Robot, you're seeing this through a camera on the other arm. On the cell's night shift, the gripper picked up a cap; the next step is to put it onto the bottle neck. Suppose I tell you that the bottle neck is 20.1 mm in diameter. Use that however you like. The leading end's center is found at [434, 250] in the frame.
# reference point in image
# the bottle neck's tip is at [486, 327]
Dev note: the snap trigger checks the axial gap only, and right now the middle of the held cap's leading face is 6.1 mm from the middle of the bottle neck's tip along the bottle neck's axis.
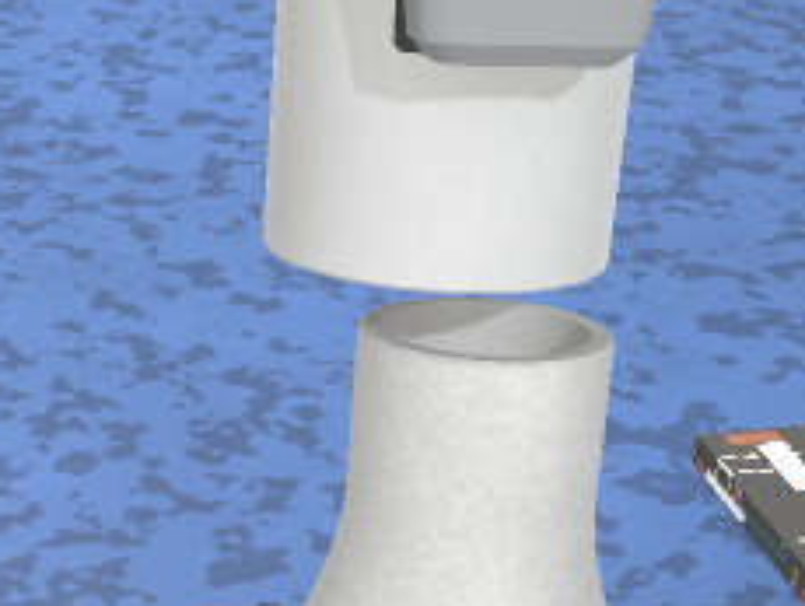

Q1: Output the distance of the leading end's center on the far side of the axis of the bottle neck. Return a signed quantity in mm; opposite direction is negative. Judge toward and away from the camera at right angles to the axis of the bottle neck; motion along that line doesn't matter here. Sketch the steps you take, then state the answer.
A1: Leading end at [434, 250], bottle neck at [486, 327]
Gap along the axis ≈ 6.1 mm
Pushed straight on, it lands at [427, 328]
Its miss has a component of 4.3 px towards the camera
Scale that way ≈ 3.28 px/mm
Offset = 4.3 / 3.28 = 1.3 mm
=> -1.3

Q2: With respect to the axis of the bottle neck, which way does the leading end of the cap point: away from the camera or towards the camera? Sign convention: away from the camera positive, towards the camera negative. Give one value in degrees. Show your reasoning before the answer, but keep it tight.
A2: If it were straight, the cap would be seen about 77° from end-on
It's seen about 77° from end-on
Its back end leans 77 - 77 = 0°
=> 0

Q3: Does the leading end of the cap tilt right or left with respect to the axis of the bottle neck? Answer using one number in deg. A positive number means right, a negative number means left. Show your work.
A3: Leading end at [434, 250]
10 mm back along its center line: [446, 118]
If it were straight, that would be at [445, 118]
The difference has a component of 1.4 px right
At about 13.42 px/mm, that's 1.4 / 13.42 = 0.1 mm
Its back end leans asin(0.1 / 10) = 1° that way, so its leading end points left
=> -1
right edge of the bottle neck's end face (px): [610, 336]
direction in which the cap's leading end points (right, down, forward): [-0.05, 0.91, 0.42]
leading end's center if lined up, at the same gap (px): [493, 251]
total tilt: 1°
